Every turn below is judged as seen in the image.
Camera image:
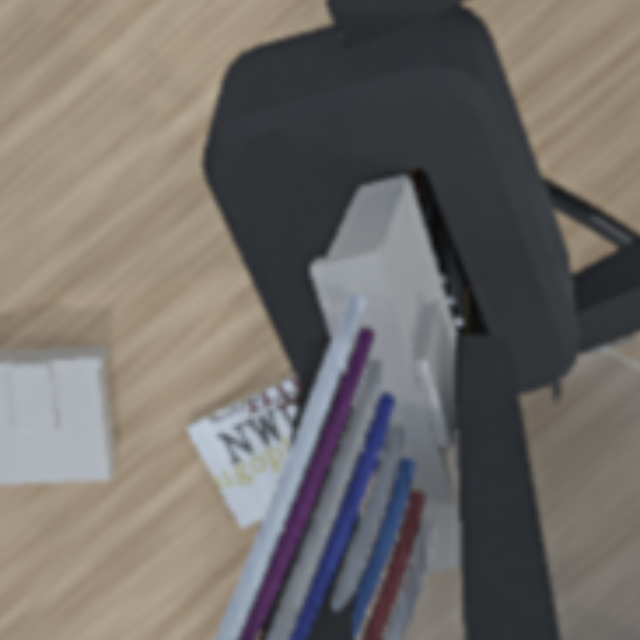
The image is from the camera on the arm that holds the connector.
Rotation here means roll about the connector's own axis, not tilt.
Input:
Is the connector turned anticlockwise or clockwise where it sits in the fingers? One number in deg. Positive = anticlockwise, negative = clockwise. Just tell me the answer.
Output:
+17
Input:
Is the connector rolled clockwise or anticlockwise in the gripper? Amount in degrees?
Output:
Anticlockwise, 17°
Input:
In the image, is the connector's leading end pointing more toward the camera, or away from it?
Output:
Away
